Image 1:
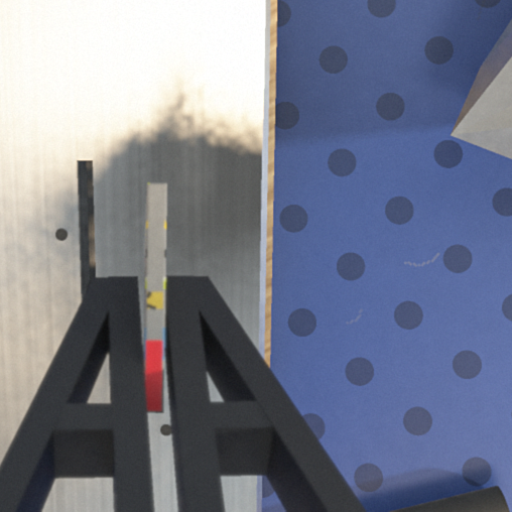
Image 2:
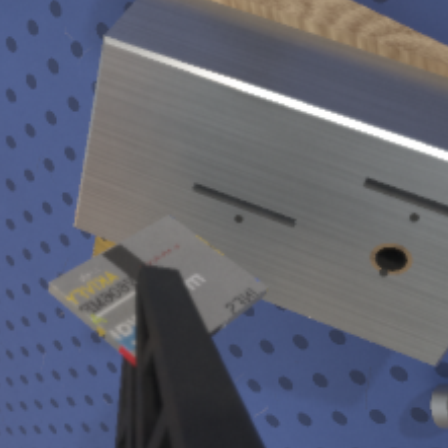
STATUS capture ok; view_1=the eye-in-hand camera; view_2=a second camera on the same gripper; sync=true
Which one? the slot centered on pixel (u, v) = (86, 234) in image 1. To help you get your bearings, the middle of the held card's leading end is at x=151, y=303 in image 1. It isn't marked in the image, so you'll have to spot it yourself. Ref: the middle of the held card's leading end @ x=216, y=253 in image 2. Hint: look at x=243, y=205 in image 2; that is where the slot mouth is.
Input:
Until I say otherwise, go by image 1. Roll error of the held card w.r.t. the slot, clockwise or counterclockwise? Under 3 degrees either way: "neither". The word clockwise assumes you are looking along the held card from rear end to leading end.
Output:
neither
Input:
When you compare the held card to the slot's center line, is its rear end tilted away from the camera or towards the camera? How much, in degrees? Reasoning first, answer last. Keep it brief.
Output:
Leading end at x=151, y=303
30 mm back along its center line: x=155, y=297
If it were straight, that would be at x=136, y=402
The difference has a component of 98.3 px towards the camera
At about 8.67 px/mm, that's 98.3 / 8.67 = 11.3 mm
Its rear end leans asin(11.3 / 30) = 22° that way, so its leading end points away from the camera
So: 22 degrees towards
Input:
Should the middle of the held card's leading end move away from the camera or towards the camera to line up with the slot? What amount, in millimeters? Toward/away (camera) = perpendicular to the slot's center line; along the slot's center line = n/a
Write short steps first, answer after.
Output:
Image 1: leading end at x=151, y=303, slot at x=86, y=234
Image 2: leading end at x=216, y=253, slot at x=243, y=205
Let g be the gap along the axis, d the offset away from image 1's camera, and s the offset to the right in image 1
s ≈ 11.6 mm
In image 1 it looks 5.6 mm out along the axis: 0.32 g + 0.94 d - 0.09 s = 5.6
In image 2 it looks 10.2 mm out along the axis: 0.61 g + 0.17 d - 0.77 s = 10.2
Solving: g = 32.5 mm, d = -4.0 mm
So: 4.0 mm away
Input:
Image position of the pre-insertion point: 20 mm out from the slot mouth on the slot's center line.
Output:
x=71, y=275
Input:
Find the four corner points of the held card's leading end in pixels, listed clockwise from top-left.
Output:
x=145, y=212, x=161, y=213, x=158, y=395, x=142, y=395
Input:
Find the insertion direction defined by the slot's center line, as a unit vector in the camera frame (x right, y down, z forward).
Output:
[0.09, -0.29, 0.95]
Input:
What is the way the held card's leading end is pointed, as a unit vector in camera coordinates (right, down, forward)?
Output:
[0.03, 0.09, 1.00]
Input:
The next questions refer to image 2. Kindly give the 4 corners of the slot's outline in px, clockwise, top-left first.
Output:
x=194, y=182, x=297, y=219, x=293, y=228, x=192, y=190
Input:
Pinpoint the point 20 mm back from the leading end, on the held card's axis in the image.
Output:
x=147, y=298
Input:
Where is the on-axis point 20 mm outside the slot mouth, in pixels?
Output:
x=220, y=259
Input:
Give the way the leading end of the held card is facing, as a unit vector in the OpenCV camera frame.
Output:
[0.66, -0.38, 0.65]
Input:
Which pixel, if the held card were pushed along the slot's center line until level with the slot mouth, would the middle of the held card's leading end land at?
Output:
x=256, y=161
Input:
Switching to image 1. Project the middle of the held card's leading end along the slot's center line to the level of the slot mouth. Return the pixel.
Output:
x=163, y=231
